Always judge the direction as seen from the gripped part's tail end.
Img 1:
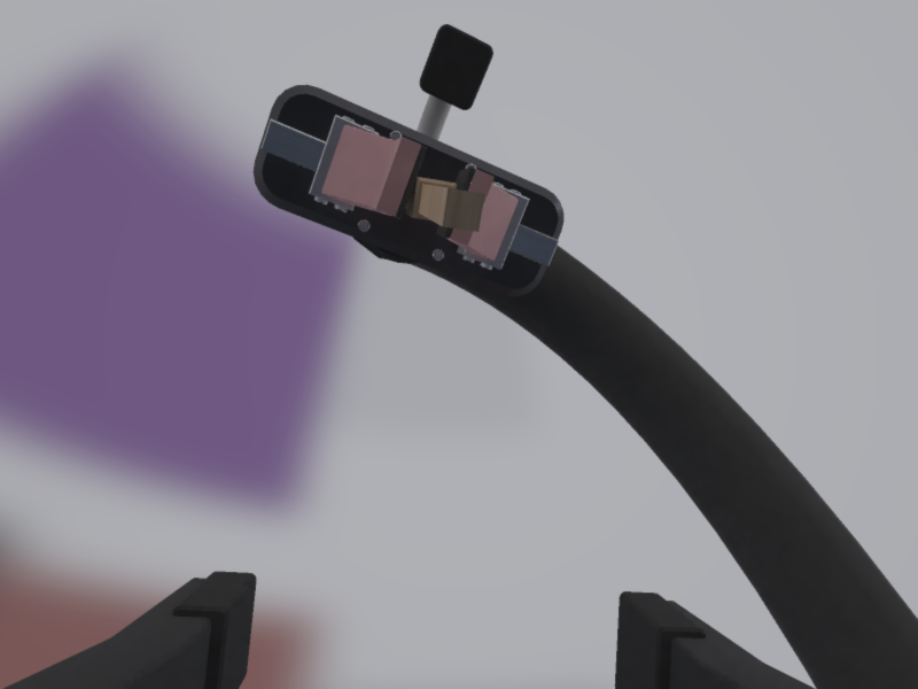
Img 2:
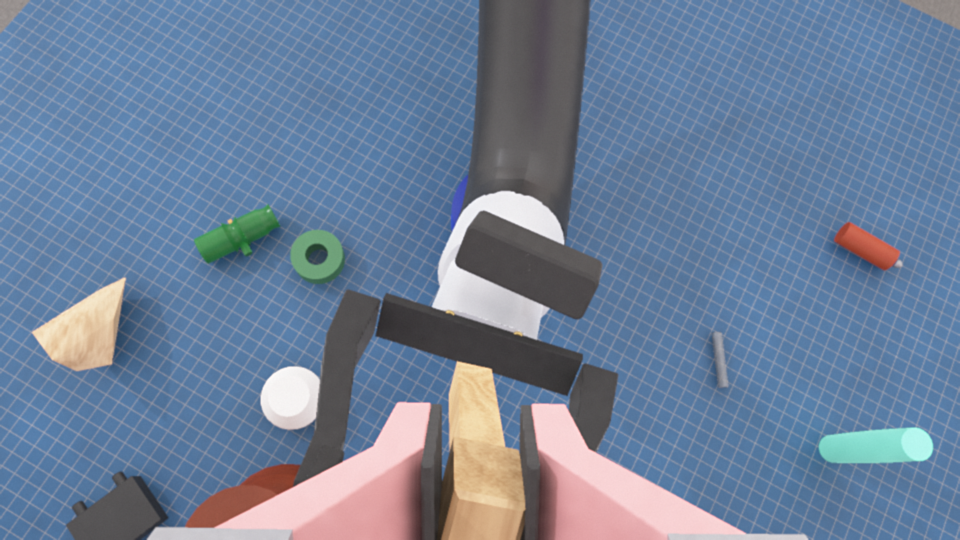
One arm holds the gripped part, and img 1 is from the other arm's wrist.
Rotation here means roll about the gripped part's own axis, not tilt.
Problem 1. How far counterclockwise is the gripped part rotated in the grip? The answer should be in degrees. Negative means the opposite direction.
-13
